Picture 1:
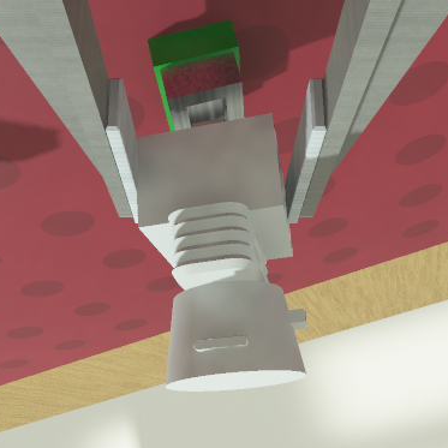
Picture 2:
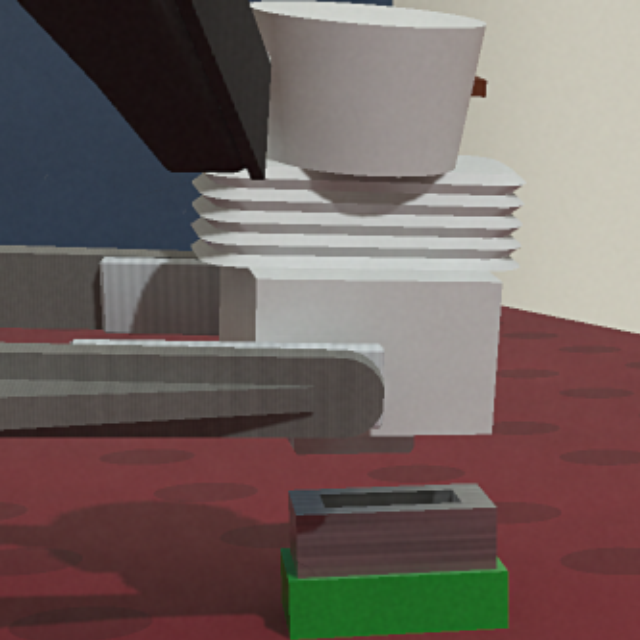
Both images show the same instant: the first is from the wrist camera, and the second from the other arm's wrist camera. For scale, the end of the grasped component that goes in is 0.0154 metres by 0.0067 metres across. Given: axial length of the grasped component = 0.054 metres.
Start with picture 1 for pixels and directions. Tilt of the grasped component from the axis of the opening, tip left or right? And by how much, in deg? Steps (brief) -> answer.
Tip at [214, 138]
50 mm back along its center line: [233, 360]
If it were straight, that would be at [268, 352]
The difference has a component of 36.2 px left
At about 5.06 px/mm, that's 36.2 / 5.06 = 7.2 mm
Its rear end leans asin(7.2 / 50) = 8° that way, so its tip points right
=> 8° right

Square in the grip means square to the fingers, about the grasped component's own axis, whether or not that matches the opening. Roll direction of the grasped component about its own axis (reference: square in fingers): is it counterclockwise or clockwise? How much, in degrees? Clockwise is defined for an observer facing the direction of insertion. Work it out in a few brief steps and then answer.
Across its tip, its midline runs from [200, 141] to [228, 136]
Square in the fingers, that would run from [199, 139] to [228, 137]
So it's rolled about 11° counterclockwise
=> 11° counterclockwise

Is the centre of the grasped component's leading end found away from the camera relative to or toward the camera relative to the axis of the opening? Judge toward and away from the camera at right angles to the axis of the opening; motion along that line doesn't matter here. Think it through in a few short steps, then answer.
Picture 1: tip at [214, 138], opening at [209, 126]
Picture 2: tip at [349, 446], opening at [390, 498]
Let g be the gap along the axis, d the offset away from picture 1's camera, and s the offset to the right in picture 1
s ≈ 0.2 mm
In picture 1 it looks 2.8 mm out along the axis: 0.82 g + 0.58 d = 2.8
In picture 2 it looks -5.1 mm across the axis (right is positive): 0.99 d - 0.17 s = -5.1
Solving: g = 7.0 mm, d = -5.1 mm
=> Toward

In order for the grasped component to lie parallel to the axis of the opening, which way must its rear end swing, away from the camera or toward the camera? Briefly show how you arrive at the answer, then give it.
If it were straight, the grasped component would be seen about 56° from end-on
It's seen about 59° from end-on
Its rear end leans 59 - 56 = 3° away from the camera, so its tip points toward the camera
=> Toward

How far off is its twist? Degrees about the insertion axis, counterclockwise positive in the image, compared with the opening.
+7

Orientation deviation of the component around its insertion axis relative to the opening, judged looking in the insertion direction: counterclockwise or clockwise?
counterclockwise
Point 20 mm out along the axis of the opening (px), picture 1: [228, 199]
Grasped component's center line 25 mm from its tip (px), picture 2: [357, 255]
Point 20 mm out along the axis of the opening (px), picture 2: [387, 345]
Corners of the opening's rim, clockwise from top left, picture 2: [319, 494], [452, 489], [462, 502], [324, 507]
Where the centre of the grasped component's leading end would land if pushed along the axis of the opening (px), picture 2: [350, 500]
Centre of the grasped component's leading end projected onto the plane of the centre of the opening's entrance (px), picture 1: [207, 112]
